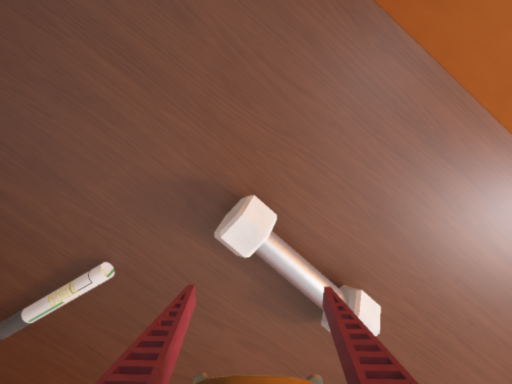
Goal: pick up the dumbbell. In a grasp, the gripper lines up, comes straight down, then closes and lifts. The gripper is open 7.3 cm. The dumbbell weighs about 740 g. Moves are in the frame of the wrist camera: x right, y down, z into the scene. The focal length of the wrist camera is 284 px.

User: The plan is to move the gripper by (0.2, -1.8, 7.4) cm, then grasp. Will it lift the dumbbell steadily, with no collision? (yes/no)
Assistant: no
